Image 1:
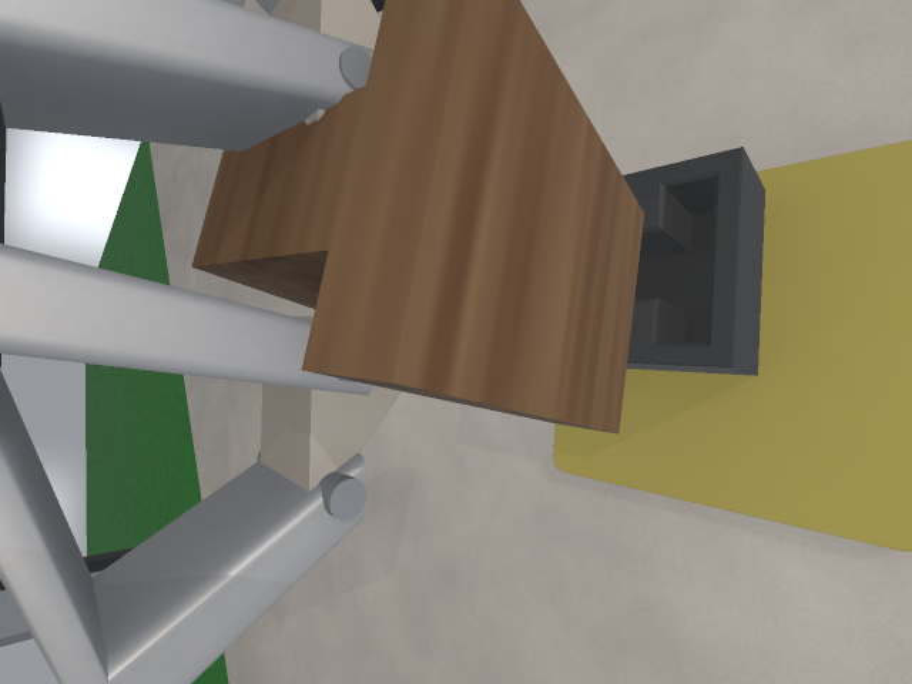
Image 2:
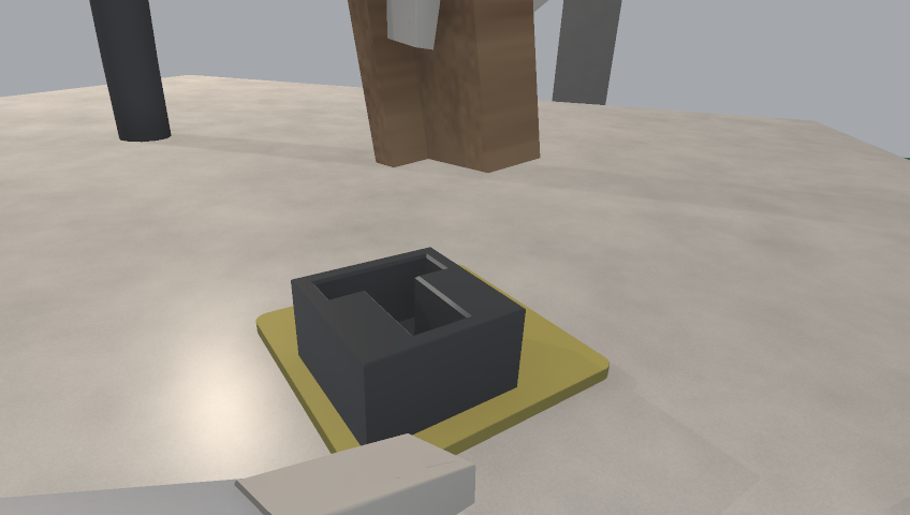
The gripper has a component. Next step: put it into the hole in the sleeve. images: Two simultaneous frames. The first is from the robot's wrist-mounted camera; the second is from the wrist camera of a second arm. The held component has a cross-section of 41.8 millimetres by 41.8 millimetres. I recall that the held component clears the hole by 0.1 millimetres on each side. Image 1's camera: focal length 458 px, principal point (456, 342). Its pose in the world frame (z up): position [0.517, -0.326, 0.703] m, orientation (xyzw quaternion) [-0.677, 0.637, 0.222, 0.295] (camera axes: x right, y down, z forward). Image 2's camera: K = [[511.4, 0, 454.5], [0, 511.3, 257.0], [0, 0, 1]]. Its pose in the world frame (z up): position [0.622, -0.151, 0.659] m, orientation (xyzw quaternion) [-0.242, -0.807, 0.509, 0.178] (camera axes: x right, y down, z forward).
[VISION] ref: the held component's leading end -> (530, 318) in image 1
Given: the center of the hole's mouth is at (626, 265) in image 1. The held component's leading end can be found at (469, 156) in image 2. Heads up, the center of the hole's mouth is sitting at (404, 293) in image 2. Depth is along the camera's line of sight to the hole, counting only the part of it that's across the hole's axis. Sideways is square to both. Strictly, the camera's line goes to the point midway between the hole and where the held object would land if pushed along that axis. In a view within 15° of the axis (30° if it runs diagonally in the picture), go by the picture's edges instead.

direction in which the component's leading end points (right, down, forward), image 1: [0.58, 0.23, 0.78]
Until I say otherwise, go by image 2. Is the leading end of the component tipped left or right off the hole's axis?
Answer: right
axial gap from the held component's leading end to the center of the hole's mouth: 41.7 mm
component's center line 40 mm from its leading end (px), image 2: (454, 7)
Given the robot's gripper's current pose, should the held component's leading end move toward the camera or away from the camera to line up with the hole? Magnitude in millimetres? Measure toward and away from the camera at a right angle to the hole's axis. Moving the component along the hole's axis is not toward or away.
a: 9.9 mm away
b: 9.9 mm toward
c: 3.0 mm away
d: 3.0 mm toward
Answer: b
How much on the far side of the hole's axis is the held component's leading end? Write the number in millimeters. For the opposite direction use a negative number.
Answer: 9.9
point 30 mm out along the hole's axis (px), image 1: (573, 234)
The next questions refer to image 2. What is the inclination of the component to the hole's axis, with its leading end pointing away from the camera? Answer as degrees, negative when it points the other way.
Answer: -1
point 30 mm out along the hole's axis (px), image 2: (404, 202)
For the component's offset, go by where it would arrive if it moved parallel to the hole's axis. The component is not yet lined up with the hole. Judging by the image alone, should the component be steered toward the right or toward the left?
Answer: Toward the left
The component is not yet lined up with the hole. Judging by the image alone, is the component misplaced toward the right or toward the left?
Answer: Toward the right
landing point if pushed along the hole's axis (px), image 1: (614, 341)
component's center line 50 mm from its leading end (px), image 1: (348, 211)
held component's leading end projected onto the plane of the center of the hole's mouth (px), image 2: (462, 280)
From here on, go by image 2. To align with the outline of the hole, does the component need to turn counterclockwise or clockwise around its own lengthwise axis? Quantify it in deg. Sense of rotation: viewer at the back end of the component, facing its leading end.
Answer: counterclockwise, 1 deg
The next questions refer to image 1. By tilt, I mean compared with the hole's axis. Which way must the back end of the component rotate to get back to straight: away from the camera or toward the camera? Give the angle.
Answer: Away from the camera, 3°
